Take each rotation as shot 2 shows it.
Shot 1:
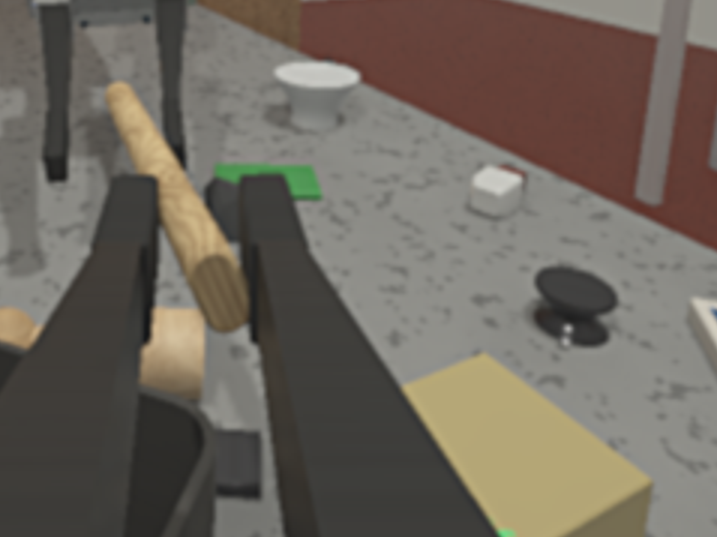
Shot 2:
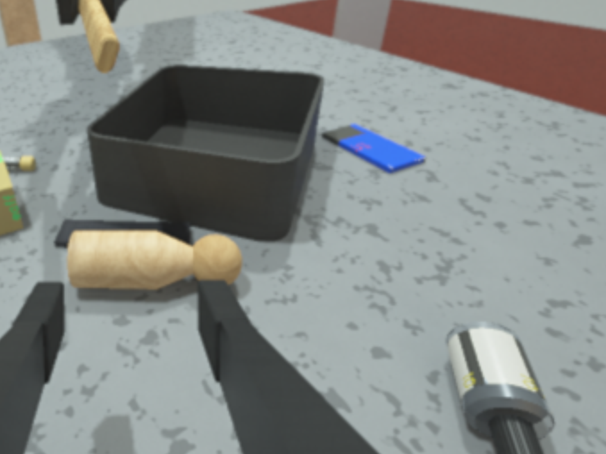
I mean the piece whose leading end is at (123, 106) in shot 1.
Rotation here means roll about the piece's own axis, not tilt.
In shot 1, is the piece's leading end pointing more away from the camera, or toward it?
Away
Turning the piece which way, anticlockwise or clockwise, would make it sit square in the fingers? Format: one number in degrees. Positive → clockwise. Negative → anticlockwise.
-22
